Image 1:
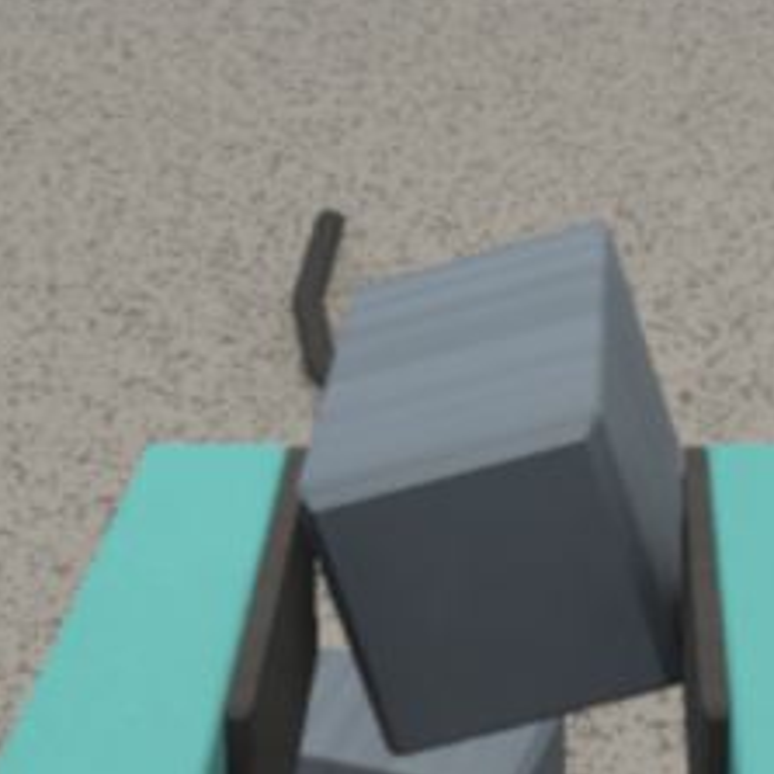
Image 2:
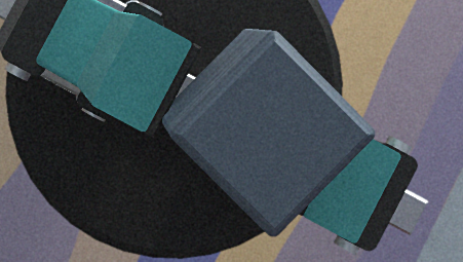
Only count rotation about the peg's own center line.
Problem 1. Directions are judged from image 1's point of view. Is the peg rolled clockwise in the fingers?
no
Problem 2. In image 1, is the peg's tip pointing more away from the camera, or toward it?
away
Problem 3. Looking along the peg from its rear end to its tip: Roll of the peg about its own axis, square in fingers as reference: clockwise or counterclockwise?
counterclockwise
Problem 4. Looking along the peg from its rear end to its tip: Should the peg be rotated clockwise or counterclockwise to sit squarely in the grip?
clockwise
